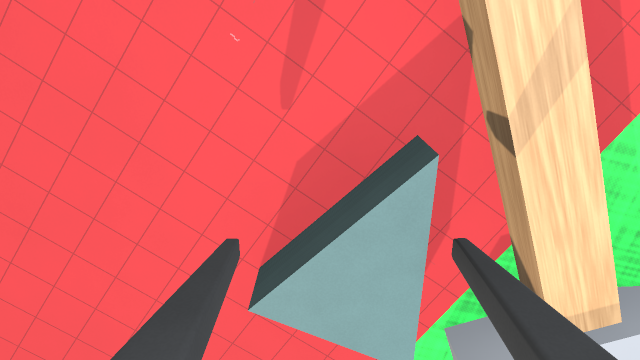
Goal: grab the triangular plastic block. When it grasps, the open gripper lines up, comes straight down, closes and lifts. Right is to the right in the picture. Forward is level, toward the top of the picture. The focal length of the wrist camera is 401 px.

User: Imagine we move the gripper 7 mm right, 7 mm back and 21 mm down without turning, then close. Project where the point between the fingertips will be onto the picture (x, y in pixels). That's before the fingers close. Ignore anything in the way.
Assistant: [359, 238]

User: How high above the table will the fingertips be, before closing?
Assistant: 9 mm

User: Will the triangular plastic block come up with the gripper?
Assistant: Yes.

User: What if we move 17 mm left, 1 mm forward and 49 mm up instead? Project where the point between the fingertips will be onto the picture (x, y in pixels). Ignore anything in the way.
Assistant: [287, 337]

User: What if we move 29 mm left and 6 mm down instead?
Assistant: [268, 240]
